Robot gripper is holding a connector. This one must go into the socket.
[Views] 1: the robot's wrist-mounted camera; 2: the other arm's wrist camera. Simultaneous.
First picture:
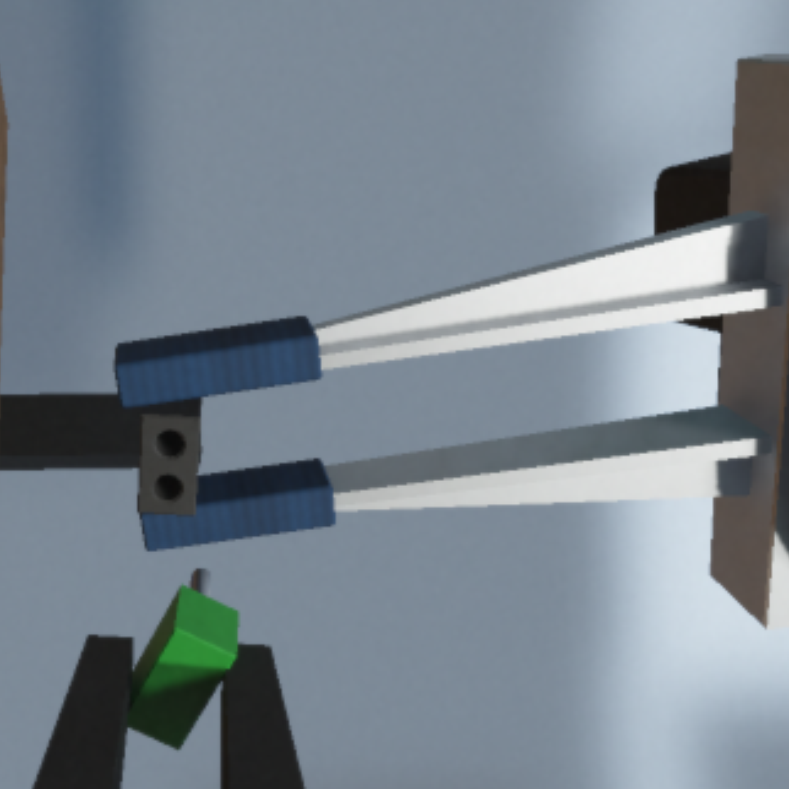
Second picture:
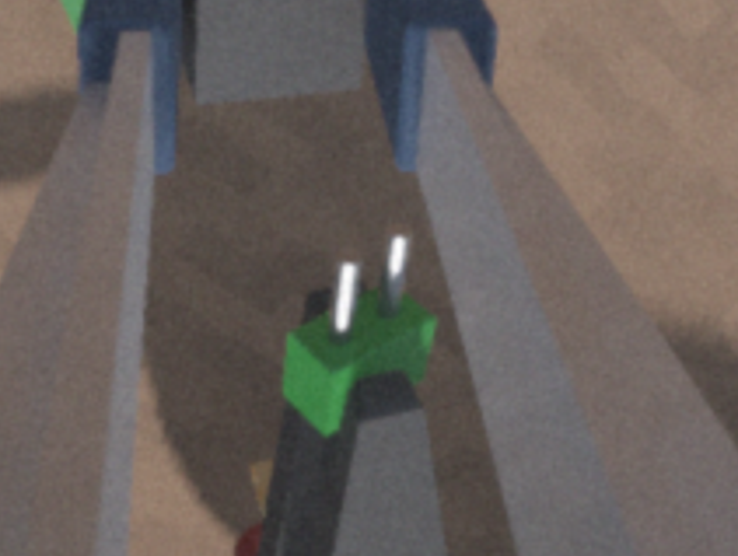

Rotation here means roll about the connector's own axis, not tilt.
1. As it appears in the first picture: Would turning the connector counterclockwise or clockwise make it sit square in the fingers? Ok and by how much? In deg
Counterclockwise, 23 deg
